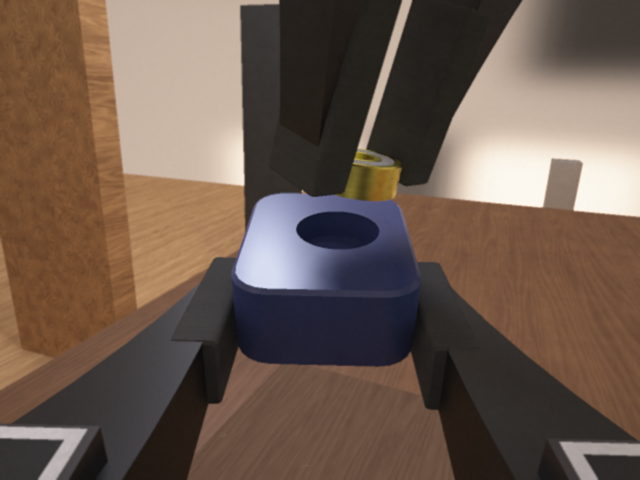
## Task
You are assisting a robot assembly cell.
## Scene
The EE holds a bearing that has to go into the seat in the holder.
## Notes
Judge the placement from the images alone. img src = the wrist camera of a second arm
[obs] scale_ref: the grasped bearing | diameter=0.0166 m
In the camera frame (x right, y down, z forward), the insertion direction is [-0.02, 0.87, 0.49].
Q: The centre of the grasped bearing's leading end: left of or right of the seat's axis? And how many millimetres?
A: right, 2.5 mm
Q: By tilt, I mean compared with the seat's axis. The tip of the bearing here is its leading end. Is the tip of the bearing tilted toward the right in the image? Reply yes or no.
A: no
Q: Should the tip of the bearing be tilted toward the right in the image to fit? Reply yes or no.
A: yes
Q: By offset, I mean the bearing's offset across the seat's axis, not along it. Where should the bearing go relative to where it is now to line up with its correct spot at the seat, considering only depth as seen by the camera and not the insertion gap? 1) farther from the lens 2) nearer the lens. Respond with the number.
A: 1
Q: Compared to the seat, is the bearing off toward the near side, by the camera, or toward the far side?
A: Toward the near side, 2.3 mm.
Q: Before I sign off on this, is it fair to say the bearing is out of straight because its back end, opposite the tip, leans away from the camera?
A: Yes
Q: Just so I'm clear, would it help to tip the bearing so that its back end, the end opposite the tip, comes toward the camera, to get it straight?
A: Yes
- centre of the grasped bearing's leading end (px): x=352, y=187
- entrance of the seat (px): x=337, y=229
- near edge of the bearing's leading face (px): x=353, y=199
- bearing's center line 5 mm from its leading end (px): x=357, y=161
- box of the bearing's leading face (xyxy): [309, 174, 395, 201]
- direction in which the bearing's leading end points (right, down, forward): [-0.16, 0.91, 0.38]
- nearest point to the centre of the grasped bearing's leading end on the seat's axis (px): x=339, y=182
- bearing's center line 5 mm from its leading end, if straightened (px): x=353, y=161
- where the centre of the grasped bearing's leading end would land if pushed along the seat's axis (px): x=349, y=234
